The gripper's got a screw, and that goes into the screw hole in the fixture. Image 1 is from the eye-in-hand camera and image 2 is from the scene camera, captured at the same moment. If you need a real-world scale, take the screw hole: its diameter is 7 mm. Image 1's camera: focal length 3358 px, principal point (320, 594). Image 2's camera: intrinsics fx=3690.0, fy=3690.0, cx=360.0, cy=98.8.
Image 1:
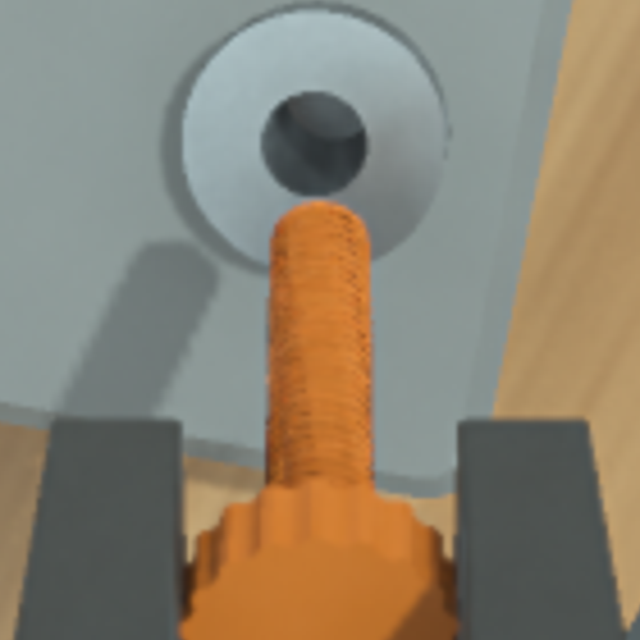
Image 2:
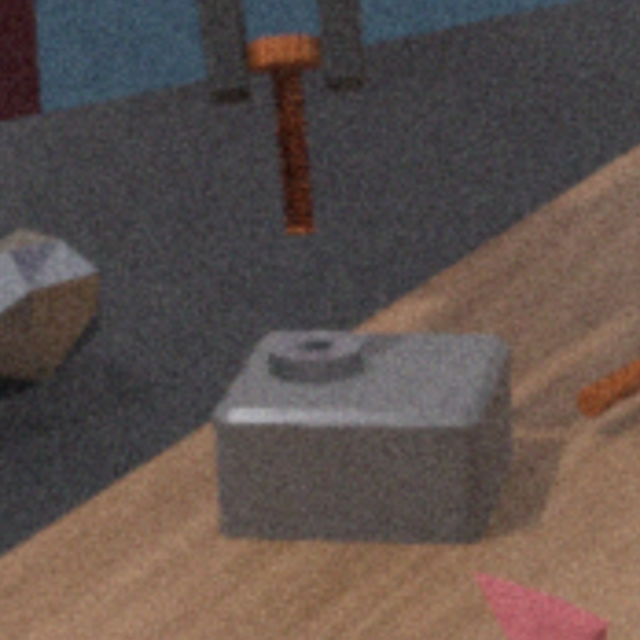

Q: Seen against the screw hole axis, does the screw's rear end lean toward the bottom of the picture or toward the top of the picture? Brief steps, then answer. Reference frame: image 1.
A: Leading end at (319, 240)
30 mm back along its center line: (319, 575)
If it were straight, that would be at (281, 361)
The difference has a component of 226.9 px toward the bottom of the picture
At about 18.79 px/mm, that's 226.9 / 18.79 = 12.1 mm
Its rear end leans asin(12.1 / 30) = 24° that way, so its leading end points toward the top of the picture
Answer: Down

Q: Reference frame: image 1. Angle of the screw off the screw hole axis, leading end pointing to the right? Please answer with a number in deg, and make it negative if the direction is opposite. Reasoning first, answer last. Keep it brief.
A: Leading end at (319, 240)
30 mm back along its center line: (319, 575)
If it were straight, that would be at (281, 361)
The difference has a component of 34.1 px to the right
At about 19.45 px/mm, that's 34.1 / 19.45 = 1.8 mm
Its rear end leans asin(1.8 / 30) = 3° that way, so its leading end points to the left
Answer: -3

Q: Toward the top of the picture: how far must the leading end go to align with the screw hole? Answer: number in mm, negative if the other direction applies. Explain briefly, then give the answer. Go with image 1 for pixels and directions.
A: Leading end at (319, 240), screw hole at (314, 144)
Gap along the axis ≈ 21.0 mm
Pushed straight in, it lands at (340, 174)
Its miss has a component of 29.6 px toward the bottom of the picture
Scale that way ≈ 15.32 px/mm
Offset = 29.6 / 15.32 = 1.9 mm
Answer: 1.9
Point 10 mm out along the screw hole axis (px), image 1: (303, 173)
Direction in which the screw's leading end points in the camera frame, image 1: [0.00, -0.66, 0.75]
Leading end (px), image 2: (300, 233)
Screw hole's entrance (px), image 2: (314, 345)
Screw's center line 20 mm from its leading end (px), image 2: (291, 125)
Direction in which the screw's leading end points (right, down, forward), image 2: [0.09, 0.98, -0.16]
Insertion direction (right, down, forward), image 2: [0.04, 0.97, 0.25]
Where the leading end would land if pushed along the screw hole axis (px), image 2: (305, 342)
